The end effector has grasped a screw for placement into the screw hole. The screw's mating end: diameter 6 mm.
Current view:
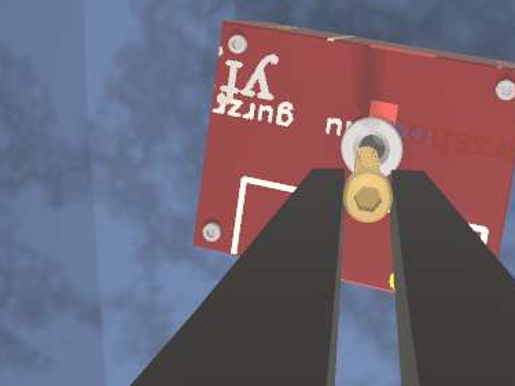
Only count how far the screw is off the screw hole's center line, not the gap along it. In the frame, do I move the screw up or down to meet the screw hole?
up

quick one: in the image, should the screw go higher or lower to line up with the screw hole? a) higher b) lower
a

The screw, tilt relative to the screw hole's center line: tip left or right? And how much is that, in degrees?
Left, 10°

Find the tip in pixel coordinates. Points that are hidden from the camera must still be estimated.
(366, 157)

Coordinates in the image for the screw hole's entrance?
(371, 148)

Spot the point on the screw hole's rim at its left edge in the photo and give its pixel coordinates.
(358, 148)

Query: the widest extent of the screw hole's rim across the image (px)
27 px

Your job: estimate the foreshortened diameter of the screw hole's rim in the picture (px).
26 px

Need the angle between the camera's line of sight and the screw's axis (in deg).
11°

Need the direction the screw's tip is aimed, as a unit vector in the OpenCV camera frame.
[0.03, -0.06, 1.00]

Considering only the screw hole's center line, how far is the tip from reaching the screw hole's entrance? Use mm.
Can't tell exactly from nearly end-on: roughly 0 to 17 mm. A side view would settle it.

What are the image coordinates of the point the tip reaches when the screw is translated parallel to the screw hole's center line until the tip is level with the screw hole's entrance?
(371, 151)

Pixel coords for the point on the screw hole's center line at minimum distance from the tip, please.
(366, 154)
